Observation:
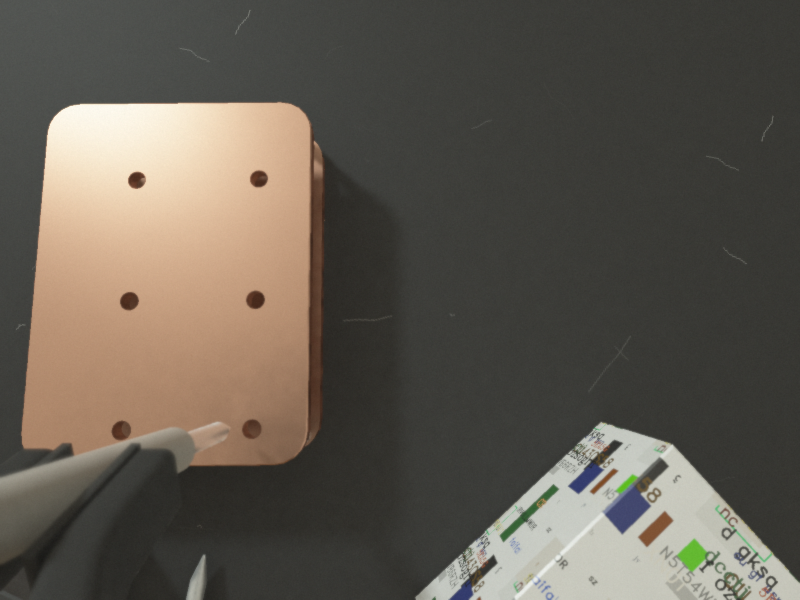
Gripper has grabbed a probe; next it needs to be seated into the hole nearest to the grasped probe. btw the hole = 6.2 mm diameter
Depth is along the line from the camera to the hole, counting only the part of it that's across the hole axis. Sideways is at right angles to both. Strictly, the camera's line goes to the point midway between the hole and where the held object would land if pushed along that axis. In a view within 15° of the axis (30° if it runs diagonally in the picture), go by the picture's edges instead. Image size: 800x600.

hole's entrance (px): [251, 429]
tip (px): [229, 427]
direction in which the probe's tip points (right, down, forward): [0.00, 0.13, 0.99]
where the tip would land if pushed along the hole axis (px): [236, 424]
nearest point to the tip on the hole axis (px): [244, 432]
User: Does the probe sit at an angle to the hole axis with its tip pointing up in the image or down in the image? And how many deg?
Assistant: 0 deg
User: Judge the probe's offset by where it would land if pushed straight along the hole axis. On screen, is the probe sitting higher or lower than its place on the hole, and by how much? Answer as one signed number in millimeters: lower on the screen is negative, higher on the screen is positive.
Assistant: +3 mm
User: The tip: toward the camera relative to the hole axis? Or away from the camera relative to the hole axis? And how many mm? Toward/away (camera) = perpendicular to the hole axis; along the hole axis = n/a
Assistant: away, 4 mm
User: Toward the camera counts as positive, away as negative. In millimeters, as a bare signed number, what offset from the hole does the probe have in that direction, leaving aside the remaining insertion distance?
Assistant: -4
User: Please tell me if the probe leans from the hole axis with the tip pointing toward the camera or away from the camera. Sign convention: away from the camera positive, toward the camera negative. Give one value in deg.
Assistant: 0
